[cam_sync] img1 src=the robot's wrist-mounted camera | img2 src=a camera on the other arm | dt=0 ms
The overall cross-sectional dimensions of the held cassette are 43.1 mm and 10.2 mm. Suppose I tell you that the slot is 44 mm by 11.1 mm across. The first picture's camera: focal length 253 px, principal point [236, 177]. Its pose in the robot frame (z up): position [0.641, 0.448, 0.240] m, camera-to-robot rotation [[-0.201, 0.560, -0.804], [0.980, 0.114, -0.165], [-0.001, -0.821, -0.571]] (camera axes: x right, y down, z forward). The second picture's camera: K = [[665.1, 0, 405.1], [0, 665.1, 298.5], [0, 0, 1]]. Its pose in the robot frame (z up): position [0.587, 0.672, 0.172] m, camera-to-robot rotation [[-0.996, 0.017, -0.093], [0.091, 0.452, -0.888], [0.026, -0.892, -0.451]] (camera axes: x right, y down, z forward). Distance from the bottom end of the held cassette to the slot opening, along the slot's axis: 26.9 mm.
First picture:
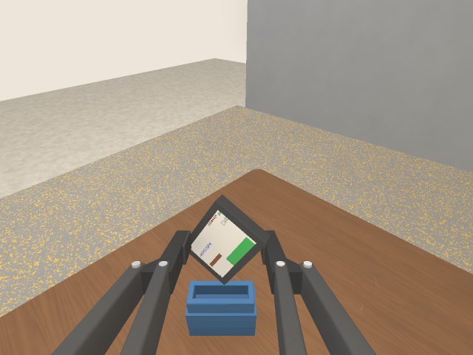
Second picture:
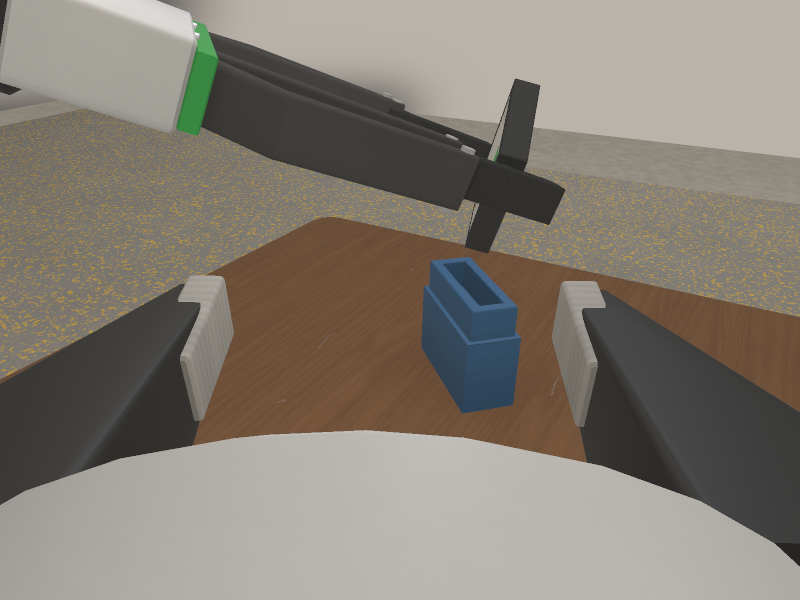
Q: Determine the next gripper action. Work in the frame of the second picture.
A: Tilt the held cassette's tail end 11 degrees left and 29 degrees to the far side, pivoting on its lower end. Turn it 27 degrees counterclockwise, as seen from its tail end. Move the held cassette 3.1 mm left and 13.7 mm to the near side. Then push it straight in.
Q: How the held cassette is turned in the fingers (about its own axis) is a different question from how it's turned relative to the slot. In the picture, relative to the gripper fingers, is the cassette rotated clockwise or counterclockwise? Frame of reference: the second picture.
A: It's rotated clockwise.
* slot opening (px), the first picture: [221, 291]
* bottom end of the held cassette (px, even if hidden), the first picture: [205, 261]
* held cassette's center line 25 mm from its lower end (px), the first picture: [221, 243]
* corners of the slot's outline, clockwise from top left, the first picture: [194, 285], [248, 285], [248, 298], [192, 298]
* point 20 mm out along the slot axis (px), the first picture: [220, 276]
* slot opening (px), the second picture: [471, 281]
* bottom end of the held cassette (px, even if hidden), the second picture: [483, 213]
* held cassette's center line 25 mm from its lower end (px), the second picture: [499, 174]
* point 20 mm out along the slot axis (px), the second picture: [474, 239]
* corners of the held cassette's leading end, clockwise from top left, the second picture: [481, 177], [500, 182], [486, 253], [465, 247]
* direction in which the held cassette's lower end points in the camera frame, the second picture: [-0.15, 0.54, 0.83]
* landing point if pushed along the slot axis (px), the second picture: [479, 269]
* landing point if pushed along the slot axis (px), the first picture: [208, 282]
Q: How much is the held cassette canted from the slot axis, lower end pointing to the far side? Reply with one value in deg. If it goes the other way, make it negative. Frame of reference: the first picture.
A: 7
